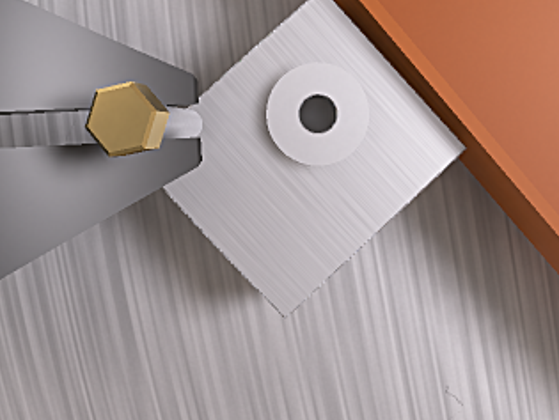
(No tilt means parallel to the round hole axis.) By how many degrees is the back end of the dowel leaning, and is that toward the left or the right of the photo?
4°, toward the left.
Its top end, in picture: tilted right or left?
left
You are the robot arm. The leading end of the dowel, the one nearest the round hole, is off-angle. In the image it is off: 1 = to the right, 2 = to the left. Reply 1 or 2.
1
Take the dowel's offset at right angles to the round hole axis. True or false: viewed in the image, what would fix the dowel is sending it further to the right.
True
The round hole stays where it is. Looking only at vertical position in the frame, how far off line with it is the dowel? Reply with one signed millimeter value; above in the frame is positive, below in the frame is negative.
-2.1 mm
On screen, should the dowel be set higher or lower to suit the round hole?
higher
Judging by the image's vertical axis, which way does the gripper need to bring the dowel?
Up
